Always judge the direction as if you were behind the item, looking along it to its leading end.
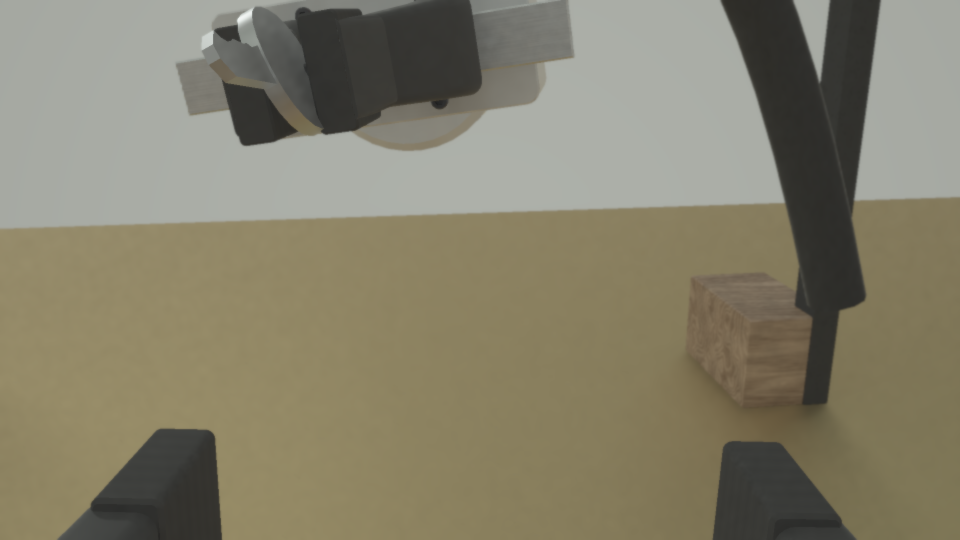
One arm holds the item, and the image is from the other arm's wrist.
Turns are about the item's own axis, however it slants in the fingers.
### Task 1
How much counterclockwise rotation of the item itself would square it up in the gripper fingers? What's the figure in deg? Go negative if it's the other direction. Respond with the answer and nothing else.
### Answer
19
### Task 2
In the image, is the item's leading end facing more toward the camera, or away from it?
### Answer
Toward
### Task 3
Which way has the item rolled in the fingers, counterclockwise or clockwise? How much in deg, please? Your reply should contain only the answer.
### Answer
Clockwise, 19 degrees
